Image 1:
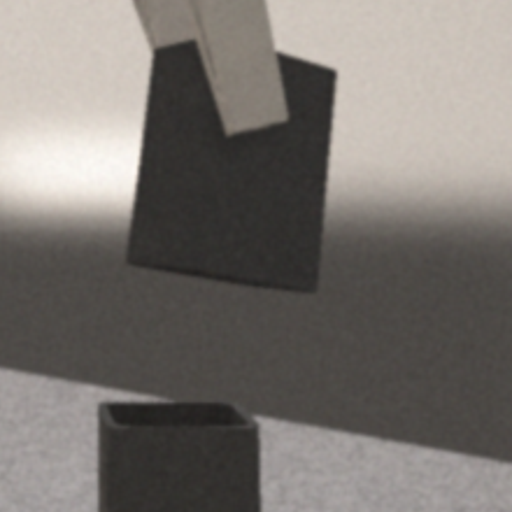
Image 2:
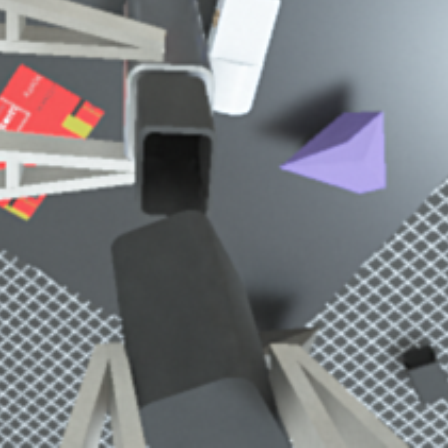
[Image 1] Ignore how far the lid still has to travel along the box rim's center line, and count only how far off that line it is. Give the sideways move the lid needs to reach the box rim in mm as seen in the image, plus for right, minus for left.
-5.4 mm
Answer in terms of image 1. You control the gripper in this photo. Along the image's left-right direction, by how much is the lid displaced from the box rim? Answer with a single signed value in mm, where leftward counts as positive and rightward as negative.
-5.4 mm
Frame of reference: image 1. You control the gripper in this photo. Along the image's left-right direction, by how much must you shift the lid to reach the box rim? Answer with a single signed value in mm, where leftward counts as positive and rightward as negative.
+5.4 mm
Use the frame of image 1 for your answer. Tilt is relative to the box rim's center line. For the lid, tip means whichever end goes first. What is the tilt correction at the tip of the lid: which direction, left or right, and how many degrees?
Right, 7°
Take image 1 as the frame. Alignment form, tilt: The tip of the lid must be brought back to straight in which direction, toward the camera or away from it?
The tip must be brought back 8° away from the camera.
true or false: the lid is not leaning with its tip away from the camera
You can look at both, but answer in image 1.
true
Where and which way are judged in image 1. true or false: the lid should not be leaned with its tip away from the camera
false
